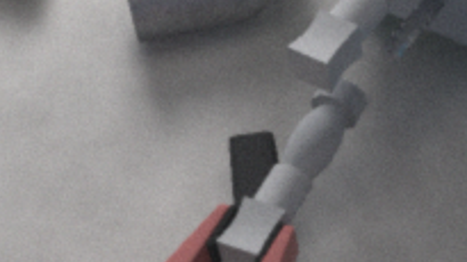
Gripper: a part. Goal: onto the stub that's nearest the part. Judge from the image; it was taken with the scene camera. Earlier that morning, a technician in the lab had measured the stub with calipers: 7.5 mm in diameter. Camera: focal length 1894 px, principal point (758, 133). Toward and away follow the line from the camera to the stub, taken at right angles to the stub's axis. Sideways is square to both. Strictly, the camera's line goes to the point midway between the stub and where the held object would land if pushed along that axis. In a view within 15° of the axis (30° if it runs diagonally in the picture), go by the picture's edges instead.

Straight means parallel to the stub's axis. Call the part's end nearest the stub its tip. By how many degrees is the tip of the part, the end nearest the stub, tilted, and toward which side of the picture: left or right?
7° to the left
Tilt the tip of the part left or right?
Right
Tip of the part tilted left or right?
Left
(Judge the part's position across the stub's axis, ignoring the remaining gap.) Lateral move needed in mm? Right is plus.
3 mm
